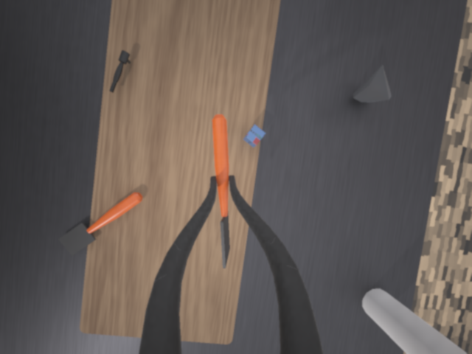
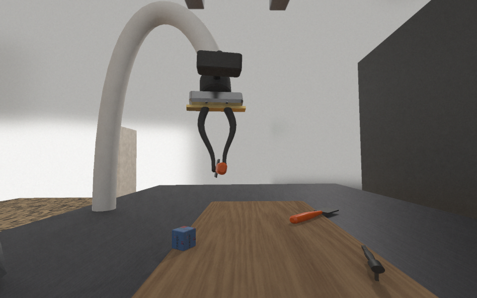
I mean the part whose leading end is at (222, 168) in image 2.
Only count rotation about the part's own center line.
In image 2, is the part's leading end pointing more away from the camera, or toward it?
Toward
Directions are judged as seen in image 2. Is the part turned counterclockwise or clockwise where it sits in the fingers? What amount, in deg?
Clockwise, 10.0 degrees
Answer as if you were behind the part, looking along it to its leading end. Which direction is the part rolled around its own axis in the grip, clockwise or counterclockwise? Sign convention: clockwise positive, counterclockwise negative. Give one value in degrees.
-10.0
